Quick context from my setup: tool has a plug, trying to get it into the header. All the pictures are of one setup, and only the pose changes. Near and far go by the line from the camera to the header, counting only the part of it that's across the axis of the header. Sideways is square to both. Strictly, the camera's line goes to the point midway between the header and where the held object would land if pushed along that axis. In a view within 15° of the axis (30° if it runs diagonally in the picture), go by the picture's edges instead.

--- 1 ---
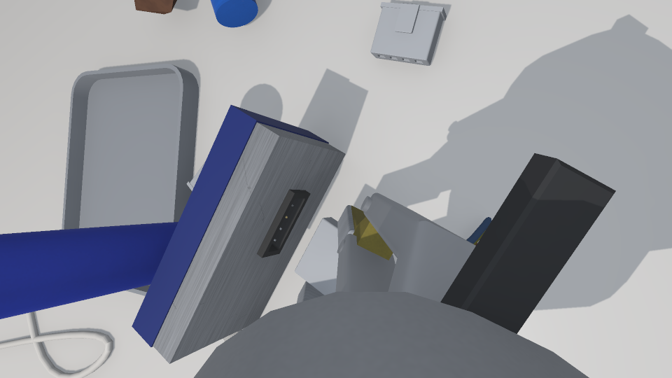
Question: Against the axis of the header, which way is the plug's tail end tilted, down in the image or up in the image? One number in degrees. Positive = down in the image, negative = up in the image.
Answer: 0

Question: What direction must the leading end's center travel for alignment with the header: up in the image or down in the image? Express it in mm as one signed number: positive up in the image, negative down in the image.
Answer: 0.0

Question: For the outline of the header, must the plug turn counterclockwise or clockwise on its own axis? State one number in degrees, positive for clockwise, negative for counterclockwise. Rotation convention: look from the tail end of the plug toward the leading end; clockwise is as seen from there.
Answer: 0

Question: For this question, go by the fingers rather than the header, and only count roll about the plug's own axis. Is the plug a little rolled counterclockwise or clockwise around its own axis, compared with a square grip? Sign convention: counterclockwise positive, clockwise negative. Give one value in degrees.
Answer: 0

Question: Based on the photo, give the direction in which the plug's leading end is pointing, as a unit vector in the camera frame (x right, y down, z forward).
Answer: [-0.78, -0.50, 0.38]

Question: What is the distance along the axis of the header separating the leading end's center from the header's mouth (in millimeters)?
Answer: 15.1 mm

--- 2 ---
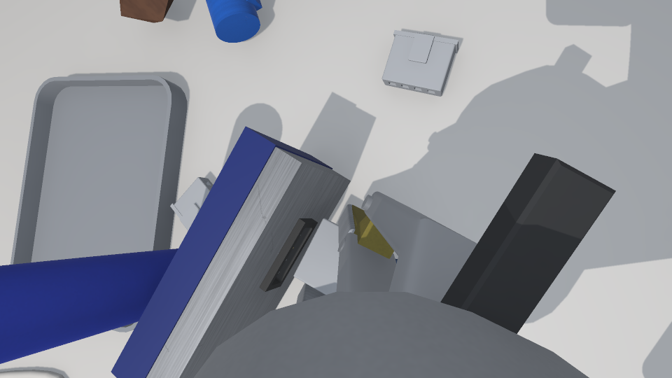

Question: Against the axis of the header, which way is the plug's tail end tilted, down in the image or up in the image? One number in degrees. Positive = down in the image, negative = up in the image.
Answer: -6

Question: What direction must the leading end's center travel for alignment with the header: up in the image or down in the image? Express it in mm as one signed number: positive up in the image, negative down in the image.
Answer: -7.4

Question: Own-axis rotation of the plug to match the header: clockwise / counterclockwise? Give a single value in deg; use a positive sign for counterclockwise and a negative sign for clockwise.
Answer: 9

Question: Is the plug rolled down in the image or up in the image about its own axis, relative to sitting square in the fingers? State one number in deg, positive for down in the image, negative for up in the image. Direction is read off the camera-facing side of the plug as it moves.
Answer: -15

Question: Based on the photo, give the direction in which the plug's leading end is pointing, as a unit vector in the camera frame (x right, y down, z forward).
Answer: [-0.87, -0.43, 0.23]

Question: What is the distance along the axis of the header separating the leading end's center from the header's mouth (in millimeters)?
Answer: 3.0 mm
